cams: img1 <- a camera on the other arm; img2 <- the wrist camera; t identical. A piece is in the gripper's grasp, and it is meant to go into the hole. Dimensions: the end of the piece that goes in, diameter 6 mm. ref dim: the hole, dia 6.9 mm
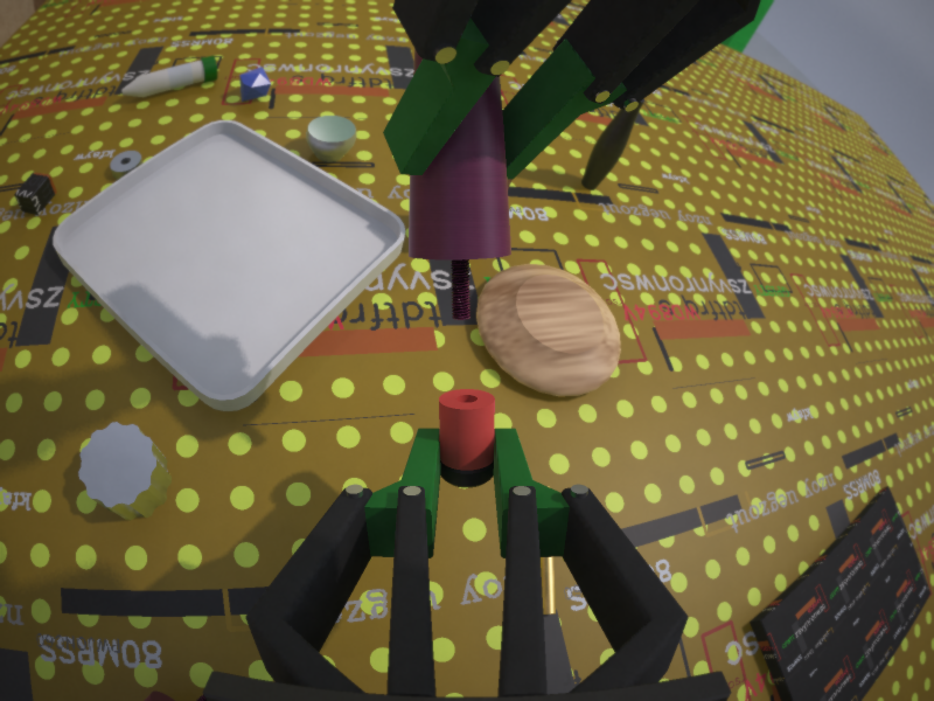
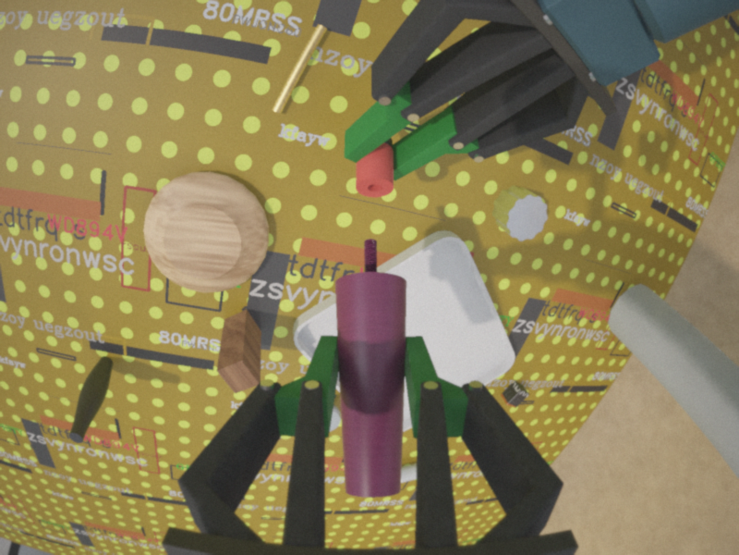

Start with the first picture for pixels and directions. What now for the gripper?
Move the piece 1.6 mm right and 4.9 mm closer to the camera. Then push it straight in.
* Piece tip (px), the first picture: (461, 318)
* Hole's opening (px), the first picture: (466, 398)
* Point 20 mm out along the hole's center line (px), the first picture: (466, 338)
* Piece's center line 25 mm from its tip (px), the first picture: (459, 238)
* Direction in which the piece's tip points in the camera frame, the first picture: [0.02, 0.96, 0.28]
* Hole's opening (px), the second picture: (374, 188)
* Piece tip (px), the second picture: (370, 241)
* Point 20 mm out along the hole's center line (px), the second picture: (374, 226)
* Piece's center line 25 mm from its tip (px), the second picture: (371, 294)
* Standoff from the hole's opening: 25.2 mm
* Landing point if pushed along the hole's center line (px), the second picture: (370, 193)
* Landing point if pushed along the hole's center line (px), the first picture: (461, 393)
